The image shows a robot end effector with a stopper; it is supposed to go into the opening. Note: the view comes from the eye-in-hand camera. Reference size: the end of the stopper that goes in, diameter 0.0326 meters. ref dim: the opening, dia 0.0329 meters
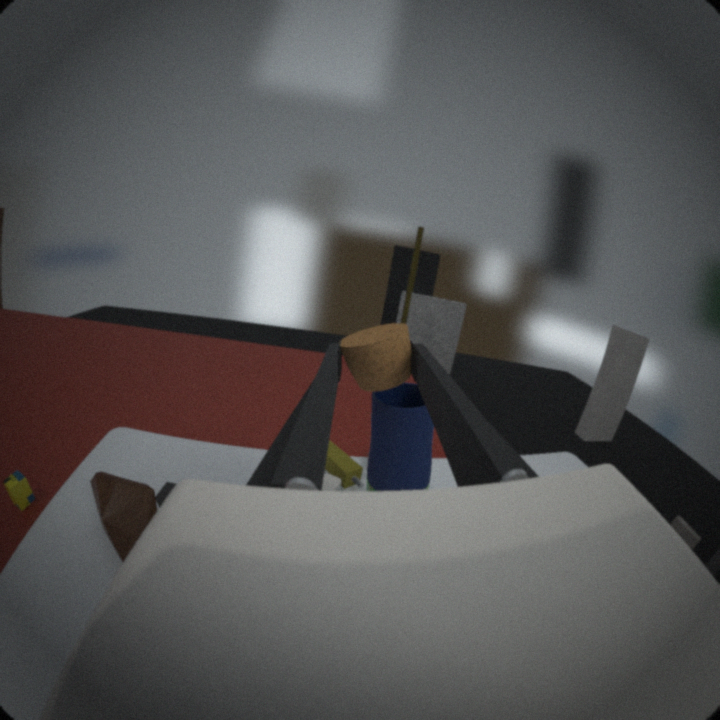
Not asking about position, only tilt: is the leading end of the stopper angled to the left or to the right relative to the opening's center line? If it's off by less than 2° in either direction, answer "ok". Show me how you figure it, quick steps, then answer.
Leading end at (384,379)
20 mm back along its center line: (375,342)
If it were straight, that would be at (385,341)
The difference has a component of 10.7 px to the left
At about 2.05 px/mm, that's 10.7 / 2.05 = 5.2 mm
Its tail end leans asin(5.2 / 20) = 15° that way, so its leading end points to the right
Answer: Right

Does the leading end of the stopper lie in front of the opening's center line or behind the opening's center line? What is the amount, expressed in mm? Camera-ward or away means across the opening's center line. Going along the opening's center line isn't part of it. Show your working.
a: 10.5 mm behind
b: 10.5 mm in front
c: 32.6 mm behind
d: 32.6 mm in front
Leading end at (384,379), opening at (404,394)
Gap along the axis ≈ 12.7 mm
Pushed straight in, it lands at (384,402)
Its miss has a component of 8.2 px toward the viewer
Scale that way ≈ 0.78 px/mm
Offset = 8.2 / 0.78 = 10.5 mm
Answer: b

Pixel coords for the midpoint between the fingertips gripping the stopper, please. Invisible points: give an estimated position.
(375,354)

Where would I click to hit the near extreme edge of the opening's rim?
(404,407)

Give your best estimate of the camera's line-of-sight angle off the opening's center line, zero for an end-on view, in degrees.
66

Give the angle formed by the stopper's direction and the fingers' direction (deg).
91

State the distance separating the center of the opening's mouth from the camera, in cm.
17.2 cm

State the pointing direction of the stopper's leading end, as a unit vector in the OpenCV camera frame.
[0.26, 0.92, 0.28]
